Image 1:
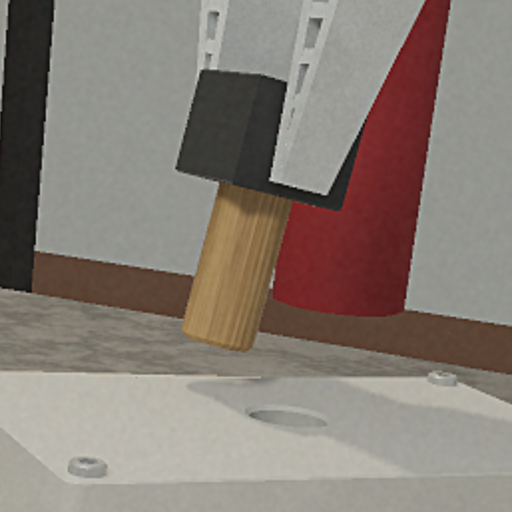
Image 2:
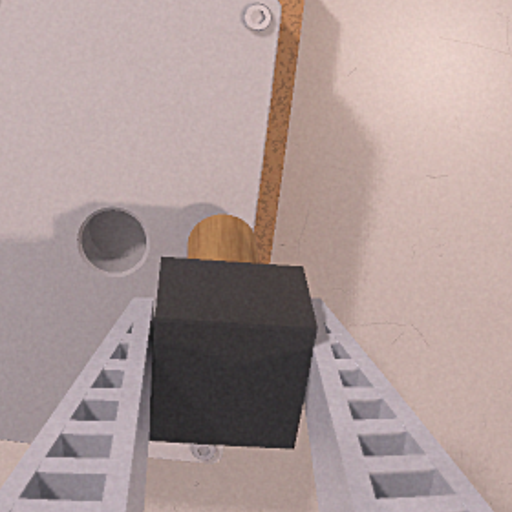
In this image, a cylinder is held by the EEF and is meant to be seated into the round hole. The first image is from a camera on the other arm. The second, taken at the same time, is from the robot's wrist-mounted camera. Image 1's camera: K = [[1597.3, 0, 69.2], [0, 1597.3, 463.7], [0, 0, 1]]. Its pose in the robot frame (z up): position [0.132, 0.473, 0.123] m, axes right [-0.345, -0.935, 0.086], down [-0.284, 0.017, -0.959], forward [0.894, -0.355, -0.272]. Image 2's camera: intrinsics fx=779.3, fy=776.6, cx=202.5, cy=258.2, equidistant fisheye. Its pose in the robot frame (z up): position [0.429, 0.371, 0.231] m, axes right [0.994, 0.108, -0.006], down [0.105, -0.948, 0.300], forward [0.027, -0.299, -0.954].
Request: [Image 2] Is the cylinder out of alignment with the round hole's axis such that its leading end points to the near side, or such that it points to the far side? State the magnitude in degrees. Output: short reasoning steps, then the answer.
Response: If it were straight, the cylinder would be seen about 16° from end-on
It's seen about 27° from end-on
Its tail end leans 27 - 16 = 11° to the far side, so its leading end points to the near side
So: 11° to the near side
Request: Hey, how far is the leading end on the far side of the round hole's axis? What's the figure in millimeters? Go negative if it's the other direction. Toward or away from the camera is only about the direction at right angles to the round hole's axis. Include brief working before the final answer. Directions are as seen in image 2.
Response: Image 2: leading end at (222, 243), round hole at (113, 242)
Image 1: leading end at (215, 343), round hole at (288, 415)
Let g be the gap along the axis, d the offset away from image 2's camera, and s the offset to the right in image 2
s ≈ 25.6 mm
In image 2 it looks -9.5 mm out along the axis: 0.3 g + 0.93 d - 0.21 s = -9.5
In image 1 it looks 13.5 mm out along the axis: 0.97 g + 0.1 d + 0.21 s = 13.5
Solving: g = 9.1 mm, d = -7.4 mm
So: -7.4
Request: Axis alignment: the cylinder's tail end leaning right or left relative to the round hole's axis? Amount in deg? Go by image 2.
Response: 2° right
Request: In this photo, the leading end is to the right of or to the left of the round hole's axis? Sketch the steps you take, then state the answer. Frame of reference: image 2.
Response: Leading end at (222, 243), round hole at (113, 242)
Gap along the axis ≈ 9.2 mm
Pushed straight in, it lands at (221, 232)
Its miss has a component of 104.6 px right
Scale that way ≈ 4.09 px/mm
Offset = 104.6 / 4.09 = 25.6 mm
So: right
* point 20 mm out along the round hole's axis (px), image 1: (300, 319)
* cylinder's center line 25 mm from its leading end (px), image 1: (245, 230)
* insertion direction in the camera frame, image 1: [-0.09, 0.96, 0.27]
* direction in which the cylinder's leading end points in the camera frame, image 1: [-0.24, 0.95, 0.18]
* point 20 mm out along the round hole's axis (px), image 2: (103, 267)
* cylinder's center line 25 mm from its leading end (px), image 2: (224, 298)
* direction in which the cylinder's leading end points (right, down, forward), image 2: [0.00, -0.47, 0.89]
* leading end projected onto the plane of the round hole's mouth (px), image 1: (210, 385)
